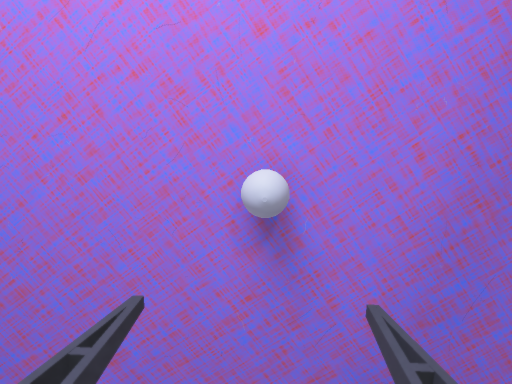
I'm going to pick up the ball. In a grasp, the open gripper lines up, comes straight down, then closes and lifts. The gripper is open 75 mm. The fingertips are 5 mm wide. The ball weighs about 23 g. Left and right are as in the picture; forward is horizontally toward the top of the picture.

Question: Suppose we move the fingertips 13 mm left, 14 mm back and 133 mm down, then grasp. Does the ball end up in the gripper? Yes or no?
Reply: No

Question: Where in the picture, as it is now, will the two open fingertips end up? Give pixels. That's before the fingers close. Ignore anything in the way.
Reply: [198, 219] and [296, 222]

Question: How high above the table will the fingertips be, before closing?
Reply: 57 mm
